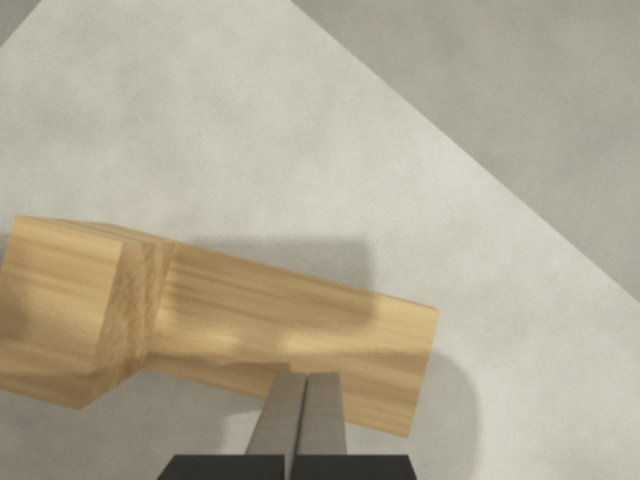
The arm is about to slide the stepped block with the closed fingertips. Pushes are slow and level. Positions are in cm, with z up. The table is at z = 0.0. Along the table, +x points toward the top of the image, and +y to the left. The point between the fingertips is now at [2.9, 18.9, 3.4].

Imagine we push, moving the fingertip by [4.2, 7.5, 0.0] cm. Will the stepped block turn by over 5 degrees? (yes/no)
no

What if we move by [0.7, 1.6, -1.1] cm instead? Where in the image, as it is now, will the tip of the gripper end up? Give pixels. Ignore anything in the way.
[265, 371]
